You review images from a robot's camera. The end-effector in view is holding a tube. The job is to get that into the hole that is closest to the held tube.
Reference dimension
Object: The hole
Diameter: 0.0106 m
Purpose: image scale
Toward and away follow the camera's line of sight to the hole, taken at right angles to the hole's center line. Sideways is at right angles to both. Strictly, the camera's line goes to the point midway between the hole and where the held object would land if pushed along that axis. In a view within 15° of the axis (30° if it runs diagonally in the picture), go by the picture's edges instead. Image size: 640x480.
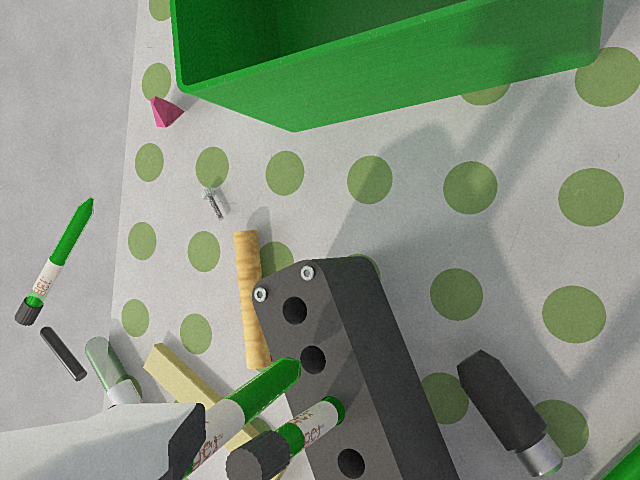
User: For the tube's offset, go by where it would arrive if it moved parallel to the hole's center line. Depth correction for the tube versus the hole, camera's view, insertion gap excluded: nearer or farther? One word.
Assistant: nearer
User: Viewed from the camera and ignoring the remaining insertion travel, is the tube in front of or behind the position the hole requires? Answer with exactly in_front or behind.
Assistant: behind
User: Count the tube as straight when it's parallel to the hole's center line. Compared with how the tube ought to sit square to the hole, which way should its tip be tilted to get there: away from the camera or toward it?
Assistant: Toward it
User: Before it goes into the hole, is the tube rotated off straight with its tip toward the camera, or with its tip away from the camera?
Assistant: It's rotated with its tip away from the camera.
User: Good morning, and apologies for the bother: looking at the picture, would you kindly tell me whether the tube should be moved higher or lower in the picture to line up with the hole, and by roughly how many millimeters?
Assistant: Lower, by 1.2 mm
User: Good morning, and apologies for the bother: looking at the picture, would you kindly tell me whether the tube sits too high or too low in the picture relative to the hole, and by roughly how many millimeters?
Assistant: Too high, by 1.2 mm
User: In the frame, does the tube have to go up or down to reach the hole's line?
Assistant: It has to go down in the frame.
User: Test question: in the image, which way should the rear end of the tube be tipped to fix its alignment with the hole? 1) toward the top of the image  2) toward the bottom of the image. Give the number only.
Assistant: 1
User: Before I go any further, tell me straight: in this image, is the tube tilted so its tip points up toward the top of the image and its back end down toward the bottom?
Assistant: Yes
